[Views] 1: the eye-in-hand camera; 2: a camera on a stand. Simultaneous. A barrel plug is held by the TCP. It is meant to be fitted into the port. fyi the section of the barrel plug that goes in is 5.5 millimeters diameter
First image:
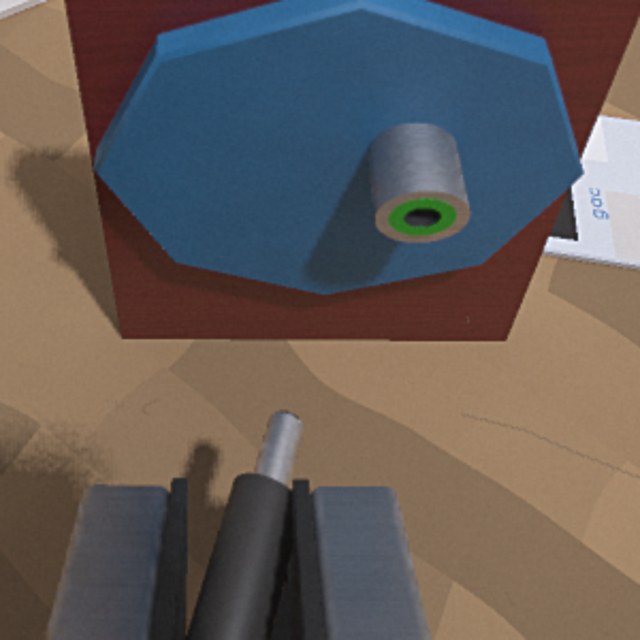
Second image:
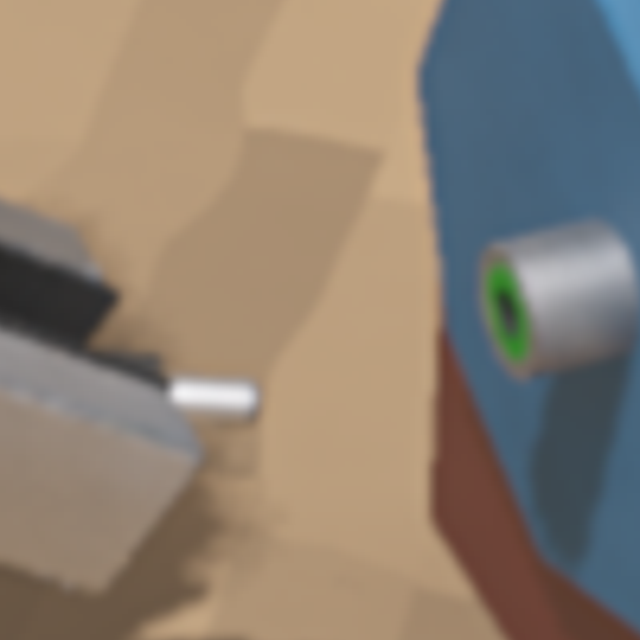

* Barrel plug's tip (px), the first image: [288, 418]
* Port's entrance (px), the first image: [422, 217]
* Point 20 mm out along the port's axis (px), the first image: [444, 353]
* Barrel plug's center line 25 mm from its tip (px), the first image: [235, 610]
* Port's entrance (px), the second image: [507, 313]
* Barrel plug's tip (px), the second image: [256, 404]
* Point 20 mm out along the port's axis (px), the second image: [330, 357]
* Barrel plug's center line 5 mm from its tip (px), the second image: [211, 401]
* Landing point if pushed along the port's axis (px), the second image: [423, 362]
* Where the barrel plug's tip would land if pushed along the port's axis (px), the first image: [284, 289]
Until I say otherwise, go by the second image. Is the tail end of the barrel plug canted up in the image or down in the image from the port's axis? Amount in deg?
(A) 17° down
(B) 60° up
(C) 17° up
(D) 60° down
C
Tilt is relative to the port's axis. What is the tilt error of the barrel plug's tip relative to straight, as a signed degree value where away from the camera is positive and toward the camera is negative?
-8°
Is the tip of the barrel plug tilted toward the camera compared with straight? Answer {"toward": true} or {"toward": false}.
{"toward": true}
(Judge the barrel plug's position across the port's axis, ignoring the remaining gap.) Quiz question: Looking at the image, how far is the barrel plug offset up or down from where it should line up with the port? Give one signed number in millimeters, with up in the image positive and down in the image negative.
-3 mm
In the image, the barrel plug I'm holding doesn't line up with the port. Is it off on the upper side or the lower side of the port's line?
lower
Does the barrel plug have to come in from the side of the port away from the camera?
Yes
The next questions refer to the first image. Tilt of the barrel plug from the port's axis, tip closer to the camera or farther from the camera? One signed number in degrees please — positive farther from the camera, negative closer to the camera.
10
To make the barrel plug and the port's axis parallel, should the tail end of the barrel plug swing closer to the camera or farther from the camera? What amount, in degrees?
Farther, 10°
